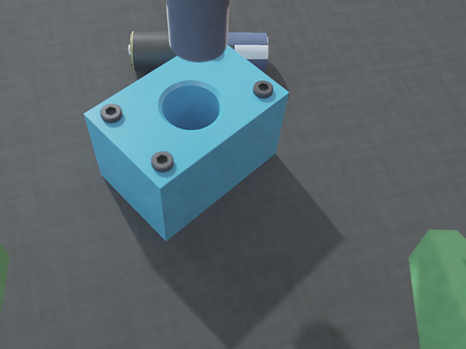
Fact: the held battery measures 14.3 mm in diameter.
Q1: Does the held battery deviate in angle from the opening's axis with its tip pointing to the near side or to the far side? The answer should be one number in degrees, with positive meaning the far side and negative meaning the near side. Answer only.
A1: 0

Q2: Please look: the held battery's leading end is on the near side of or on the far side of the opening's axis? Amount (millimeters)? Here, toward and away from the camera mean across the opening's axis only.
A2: 0.9 mm to the near side

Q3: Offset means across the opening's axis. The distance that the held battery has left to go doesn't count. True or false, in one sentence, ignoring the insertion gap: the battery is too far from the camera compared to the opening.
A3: False, it is not too far from the camera.

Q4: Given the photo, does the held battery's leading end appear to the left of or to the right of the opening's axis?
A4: right

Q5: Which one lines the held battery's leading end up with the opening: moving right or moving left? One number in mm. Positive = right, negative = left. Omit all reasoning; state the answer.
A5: -2.1

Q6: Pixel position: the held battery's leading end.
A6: (198, 42)

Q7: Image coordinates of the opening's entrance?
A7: (191, 104)

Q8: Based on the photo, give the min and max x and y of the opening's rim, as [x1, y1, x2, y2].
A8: [161, 83, 220, 127]

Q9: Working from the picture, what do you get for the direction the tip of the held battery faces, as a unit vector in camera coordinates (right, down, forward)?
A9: [-0.04, 0.54, 0.84]

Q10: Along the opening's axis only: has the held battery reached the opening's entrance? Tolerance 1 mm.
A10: no

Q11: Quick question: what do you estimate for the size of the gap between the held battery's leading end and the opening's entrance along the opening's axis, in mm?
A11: 24.5

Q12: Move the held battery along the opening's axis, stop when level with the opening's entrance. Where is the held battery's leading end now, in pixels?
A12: (198, 107)

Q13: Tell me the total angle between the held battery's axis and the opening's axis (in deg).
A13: 1
